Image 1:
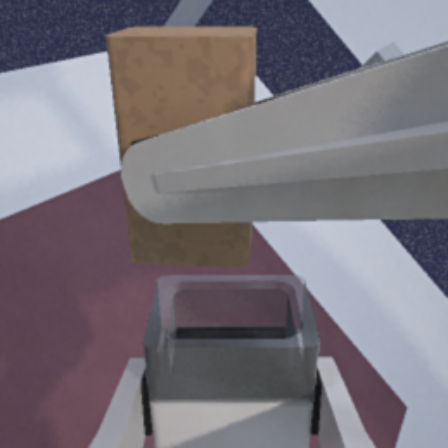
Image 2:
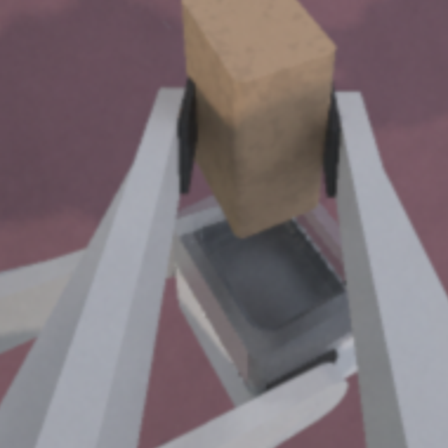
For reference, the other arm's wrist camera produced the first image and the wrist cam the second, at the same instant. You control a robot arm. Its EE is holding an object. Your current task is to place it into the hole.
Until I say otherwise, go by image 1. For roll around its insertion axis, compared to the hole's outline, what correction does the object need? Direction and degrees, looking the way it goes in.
Counterclockwise 5.3°
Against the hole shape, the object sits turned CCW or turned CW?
CW
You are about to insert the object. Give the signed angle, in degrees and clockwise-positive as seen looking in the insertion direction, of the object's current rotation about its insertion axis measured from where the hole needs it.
+5.3°
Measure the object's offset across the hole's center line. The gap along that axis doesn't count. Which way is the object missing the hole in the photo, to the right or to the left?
It's missing it to the left.
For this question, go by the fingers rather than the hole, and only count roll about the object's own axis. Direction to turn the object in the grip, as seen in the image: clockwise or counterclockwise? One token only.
clockwise
